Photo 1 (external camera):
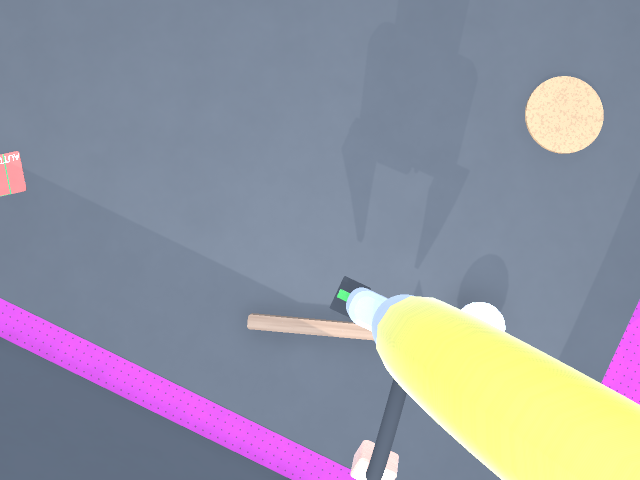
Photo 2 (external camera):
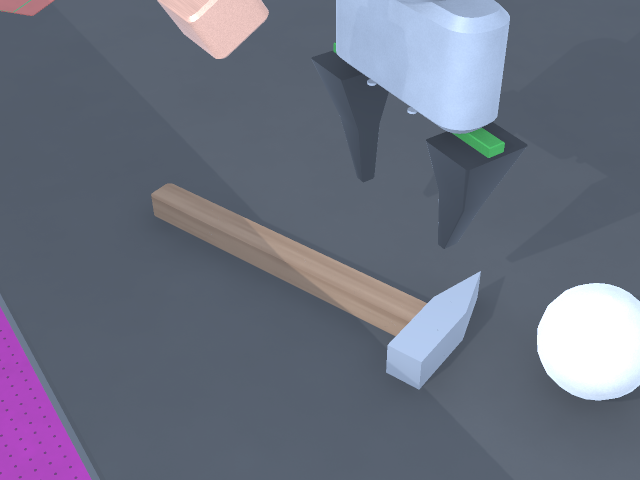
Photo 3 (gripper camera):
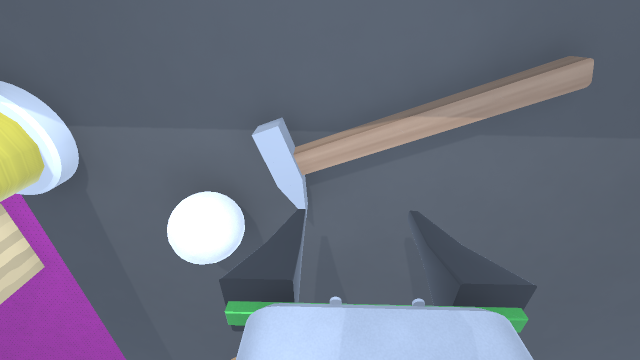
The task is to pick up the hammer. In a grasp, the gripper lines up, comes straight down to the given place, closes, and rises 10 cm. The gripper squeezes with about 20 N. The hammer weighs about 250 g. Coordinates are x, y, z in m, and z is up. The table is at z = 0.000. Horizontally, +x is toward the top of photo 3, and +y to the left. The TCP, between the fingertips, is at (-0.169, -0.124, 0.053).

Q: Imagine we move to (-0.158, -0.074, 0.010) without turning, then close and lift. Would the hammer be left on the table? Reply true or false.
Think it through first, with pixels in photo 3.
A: Open fingertips: (247, 169) and (333, 170)
Their height above the table: 0.010 m
Way in: clear.
The fingers overlap it by 0.011 m from their tips.
Width at the pads: 0.032 m
Once gripped, the pads press on it about 10° from head-on.
Weight: about 250 g
Center of mass: (303, 157), 0.013 m horizontally from the middle of where it's gripped
The pads can hold that.
Answer: false

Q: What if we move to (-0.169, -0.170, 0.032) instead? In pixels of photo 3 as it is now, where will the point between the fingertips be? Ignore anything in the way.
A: (415, 198)

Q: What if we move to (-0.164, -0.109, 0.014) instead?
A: (334, 179)

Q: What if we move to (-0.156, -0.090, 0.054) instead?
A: (306, 198)

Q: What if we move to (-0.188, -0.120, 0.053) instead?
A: (348, 235)

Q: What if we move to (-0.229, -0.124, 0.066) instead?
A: (353, 289)

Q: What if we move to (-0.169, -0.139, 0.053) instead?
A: (377, 214)

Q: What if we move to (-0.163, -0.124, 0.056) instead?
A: (357, 210)
